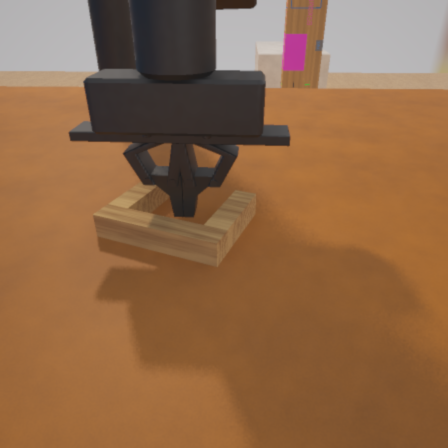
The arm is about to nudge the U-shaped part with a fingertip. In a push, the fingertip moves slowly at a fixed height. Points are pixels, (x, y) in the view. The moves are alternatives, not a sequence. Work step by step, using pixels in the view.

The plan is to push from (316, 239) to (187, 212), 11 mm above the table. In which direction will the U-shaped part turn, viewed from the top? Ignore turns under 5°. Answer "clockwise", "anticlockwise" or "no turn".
Center of mass: (173, 219)
Looking along the push, its line passes 7 mm right of the center of mass.
Pushing on the right turns it counterclockwise.
Answer: anticlockwise

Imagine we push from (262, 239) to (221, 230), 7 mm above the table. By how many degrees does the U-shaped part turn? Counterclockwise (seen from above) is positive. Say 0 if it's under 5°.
Center of mass: (173, 219)
Looking along the push, its line passes 1 mm right of the center of mass.
That leaves almost no lever to turn it.
Answer: 0

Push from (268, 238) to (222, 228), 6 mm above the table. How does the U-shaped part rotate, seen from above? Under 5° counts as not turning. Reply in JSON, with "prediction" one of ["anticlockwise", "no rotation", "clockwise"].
Center of mass: (173, 219)
Looking along the push, its line passes 4 mm right of the center of mass.
That leaves almost no lever to turn it.
Answer: {"prediction": "no rotation"}
